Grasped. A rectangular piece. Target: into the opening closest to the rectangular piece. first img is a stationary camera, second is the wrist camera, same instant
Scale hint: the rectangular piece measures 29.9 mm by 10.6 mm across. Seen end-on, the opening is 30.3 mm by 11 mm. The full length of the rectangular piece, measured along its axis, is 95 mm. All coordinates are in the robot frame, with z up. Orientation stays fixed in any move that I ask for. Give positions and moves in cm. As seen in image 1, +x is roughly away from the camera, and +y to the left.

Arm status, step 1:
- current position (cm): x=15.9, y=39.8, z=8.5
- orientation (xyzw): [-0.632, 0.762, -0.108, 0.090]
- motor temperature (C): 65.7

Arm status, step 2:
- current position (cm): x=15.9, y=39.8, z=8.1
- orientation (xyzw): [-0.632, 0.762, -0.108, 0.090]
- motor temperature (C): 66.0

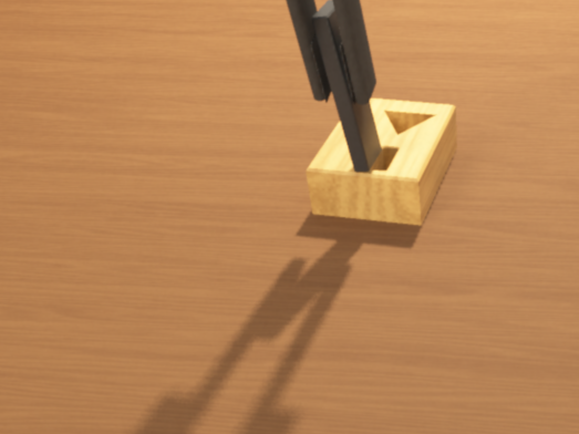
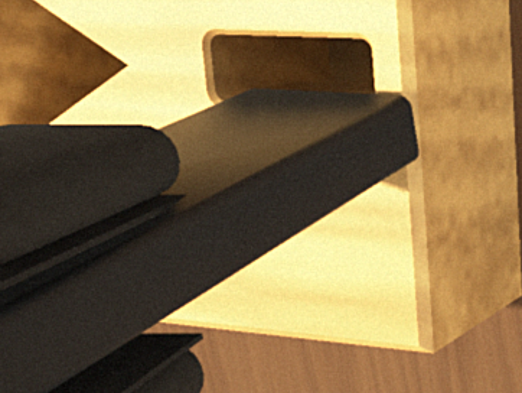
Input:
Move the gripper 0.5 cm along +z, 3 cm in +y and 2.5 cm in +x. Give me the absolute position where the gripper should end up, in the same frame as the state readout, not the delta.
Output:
x=18.4, y=42.8, z=8.6
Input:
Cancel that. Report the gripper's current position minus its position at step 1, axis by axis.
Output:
x=0.0, y=0.0, z=-0.4
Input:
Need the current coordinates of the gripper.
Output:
x=15.9, y=39.8, z=8.1
